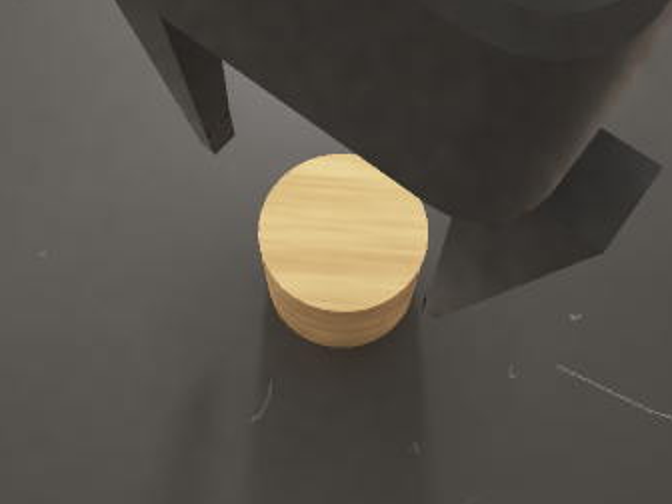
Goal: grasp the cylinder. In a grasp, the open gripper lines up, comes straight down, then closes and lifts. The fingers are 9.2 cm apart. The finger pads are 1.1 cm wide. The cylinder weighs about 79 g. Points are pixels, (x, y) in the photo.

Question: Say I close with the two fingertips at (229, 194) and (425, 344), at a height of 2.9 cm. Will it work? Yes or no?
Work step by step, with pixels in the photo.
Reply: Way in: clear.
The fingers overlap it by 2.0 cm from their tips.
Width at the pads: 5.7 cm
Once gripped, the pads press on it about 10° from head-on.
Weight: about 79 g
Center of mass: (342, 253), 0.9 cm horizontally from the middle of where it's gripped
The pads can hold that.
Answer: Yes
